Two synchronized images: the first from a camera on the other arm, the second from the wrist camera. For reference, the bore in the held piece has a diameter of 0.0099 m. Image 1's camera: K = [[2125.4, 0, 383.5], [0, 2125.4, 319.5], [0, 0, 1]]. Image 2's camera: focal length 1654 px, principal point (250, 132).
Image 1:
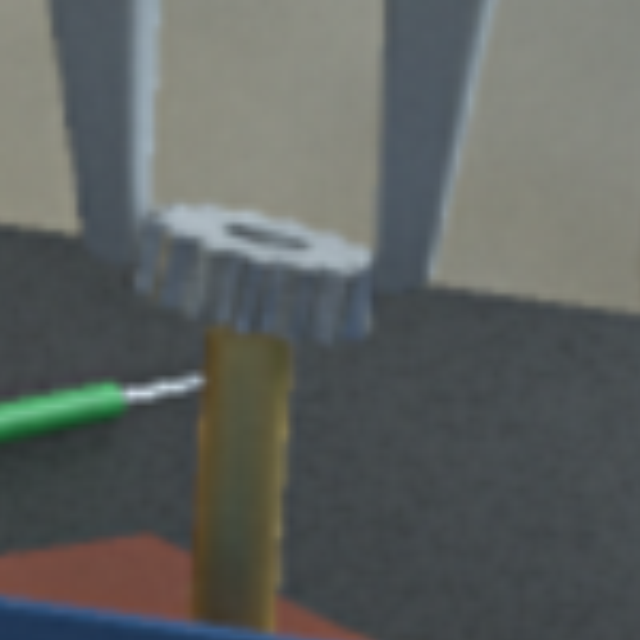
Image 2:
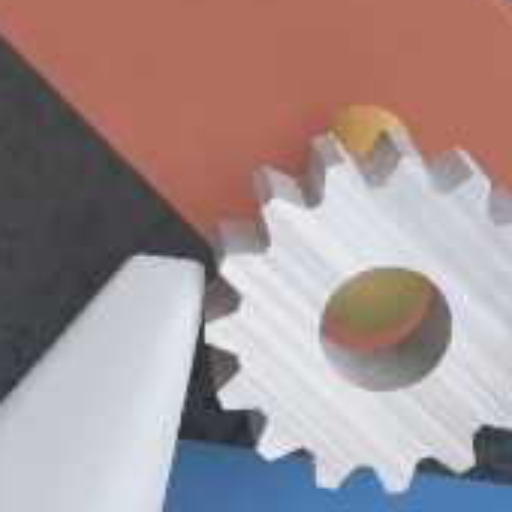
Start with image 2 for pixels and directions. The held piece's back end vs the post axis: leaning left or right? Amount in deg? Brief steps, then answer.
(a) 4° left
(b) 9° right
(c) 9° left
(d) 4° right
Leading end at (368, 291)
10 mm back along its center line: (391, 340)
If it were straight, that would be at (369, 338)
The difference has a component of 21.8 px right
At about 13.87 px/mm, that's 21.8 / 13.87 = 1.6 mm
Its back end leans asin(1.6 / 10) = 9° that way, so its leading end points left
Answer: b
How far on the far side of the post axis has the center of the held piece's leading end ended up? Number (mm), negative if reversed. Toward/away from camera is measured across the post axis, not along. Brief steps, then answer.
Image 2: leading end at (368, 291), post at (367, 277)
Image 1: leading end at (250, 306), post at (249, 332)
Let g be the gap along the axis, d the offset away from image 2's camera, and s the offset to the right in image 2
s ≈ 0.0 mm
In image 2 it looks 1.1 mm out along the axis: 0.33 g + 0.94 d = 1.1
In image 1 it looks 2.9 mm out along the axis: 0.98 g - 0.19 d - 0.02 s = 2.9
Solving: g = 3.0 mm, d = 0.1 mm
Answer: 0.1
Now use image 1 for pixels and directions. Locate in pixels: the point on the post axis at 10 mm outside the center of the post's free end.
(254, 242)
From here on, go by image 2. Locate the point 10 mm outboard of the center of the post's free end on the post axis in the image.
(368, 322)
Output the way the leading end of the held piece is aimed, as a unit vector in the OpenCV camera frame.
[-0.10, -0.27, 0.96]
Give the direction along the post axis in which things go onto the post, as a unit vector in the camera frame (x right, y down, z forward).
[0.06, -0.25, 0.97]
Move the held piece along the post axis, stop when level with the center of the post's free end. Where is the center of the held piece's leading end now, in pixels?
(367, 278)
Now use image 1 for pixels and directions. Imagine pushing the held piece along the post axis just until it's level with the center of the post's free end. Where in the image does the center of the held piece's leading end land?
(249, 332)
